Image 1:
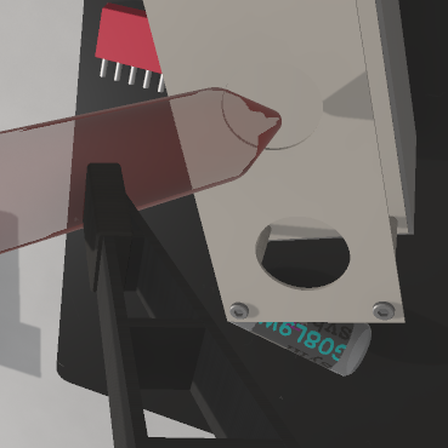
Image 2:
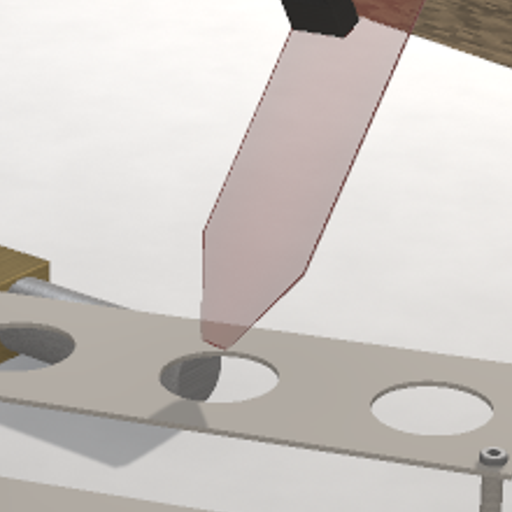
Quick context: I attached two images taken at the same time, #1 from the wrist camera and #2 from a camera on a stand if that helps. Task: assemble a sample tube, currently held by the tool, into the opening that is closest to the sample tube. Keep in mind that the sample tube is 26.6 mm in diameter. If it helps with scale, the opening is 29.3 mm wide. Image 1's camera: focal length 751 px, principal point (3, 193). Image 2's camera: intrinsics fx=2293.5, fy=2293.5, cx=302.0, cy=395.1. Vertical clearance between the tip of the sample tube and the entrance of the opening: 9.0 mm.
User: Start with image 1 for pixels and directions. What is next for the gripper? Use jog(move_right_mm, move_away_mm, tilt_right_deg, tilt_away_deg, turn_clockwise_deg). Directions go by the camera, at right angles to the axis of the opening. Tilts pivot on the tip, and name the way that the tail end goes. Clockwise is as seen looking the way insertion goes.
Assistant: jog(-1.8, 0.2, 30, 2, 0)
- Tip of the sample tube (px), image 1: (272, 120)
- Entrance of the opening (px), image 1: (270, 107)
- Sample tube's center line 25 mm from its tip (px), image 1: (214, 135)
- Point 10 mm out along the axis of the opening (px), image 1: (265, 120)
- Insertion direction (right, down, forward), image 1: [0.43, -0.49, 0.76]
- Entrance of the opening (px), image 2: (219, 376)
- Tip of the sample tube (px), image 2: (213, 344)
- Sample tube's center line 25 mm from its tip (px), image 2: (255, 249)
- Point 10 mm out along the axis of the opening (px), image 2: (218, 338)
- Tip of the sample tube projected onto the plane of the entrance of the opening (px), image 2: (214, 378)
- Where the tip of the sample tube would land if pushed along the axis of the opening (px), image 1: (276, 108)

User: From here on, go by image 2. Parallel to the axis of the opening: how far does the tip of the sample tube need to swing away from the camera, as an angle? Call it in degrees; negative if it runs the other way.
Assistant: +20

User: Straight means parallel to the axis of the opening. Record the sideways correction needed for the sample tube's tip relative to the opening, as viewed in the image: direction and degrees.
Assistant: Right, 24°

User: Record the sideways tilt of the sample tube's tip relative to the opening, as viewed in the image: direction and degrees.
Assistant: Left, 24°
